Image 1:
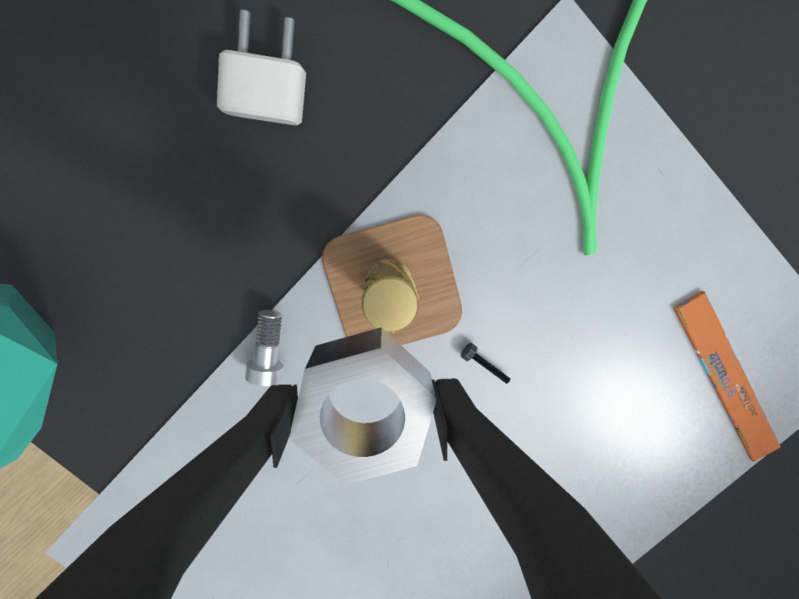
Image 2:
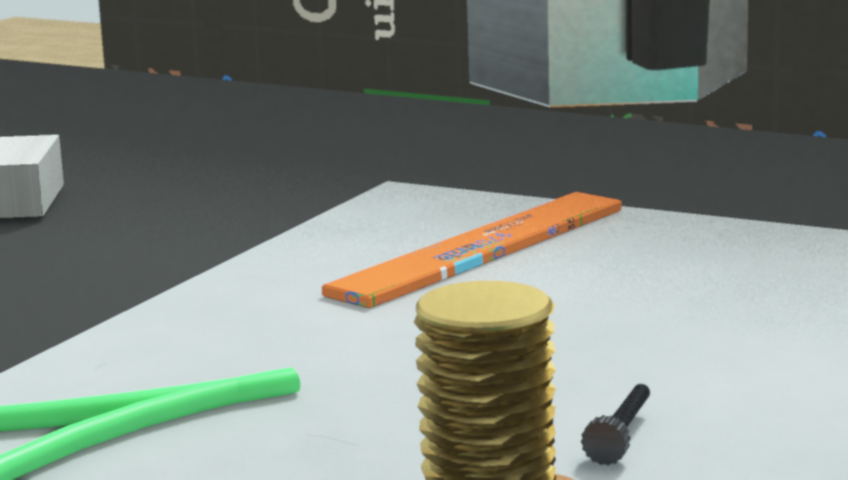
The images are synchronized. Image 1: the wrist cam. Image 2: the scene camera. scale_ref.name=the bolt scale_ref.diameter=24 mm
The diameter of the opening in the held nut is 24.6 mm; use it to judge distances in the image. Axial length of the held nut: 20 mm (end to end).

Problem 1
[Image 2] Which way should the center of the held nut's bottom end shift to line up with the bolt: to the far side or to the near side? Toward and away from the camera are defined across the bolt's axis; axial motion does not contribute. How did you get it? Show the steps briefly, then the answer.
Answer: Image 2: leading end at (608,78), bolt at (483,300)
Image 1: leading end at (365,389), bolt at (390,305)
Let g be the gap along the axis, d the offset away from image 2's camera, and s the offset to the right in image 2
s ≈ 21.0 mm
In image 2 it looks 35.0 mm out along the axis: 0.95 g + 0.32 d - 0.01 s = 35.0
In image 1 it looks -10.0 mm across the axis (right is positive): 0.92 d - 0.38 s = -10.0
Solving: g = 37.8 mm, d = -2.2 mm
So: far side
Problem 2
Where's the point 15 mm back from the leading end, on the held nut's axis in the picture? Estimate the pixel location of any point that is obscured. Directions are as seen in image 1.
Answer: (363,410)
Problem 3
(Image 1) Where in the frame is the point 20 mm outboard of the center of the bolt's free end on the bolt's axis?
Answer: (391,318)
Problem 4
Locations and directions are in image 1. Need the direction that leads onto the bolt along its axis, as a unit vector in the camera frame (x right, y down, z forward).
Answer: [-0.04, -0.23, 0.97]
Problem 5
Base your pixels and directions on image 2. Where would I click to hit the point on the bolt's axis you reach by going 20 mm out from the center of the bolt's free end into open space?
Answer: (480,185)
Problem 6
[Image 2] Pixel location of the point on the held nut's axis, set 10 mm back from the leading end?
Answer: (607,16)
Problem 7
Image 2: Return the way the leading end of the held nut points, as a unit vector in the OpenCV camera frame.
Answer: [0.04, 0.96, 0.29]
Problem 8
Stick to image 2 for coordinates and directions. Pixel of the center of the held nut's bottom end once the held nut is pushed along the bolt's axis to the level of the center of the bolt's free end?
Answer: (609,303)
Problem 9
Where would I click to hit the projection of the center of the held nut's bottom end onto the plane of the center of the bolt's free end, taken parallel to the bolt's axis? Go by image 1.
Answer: (368,350)
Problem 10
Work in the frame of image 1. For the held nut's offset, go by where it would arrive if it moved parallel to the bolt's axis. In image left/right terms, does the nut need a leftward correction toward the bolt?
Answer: No
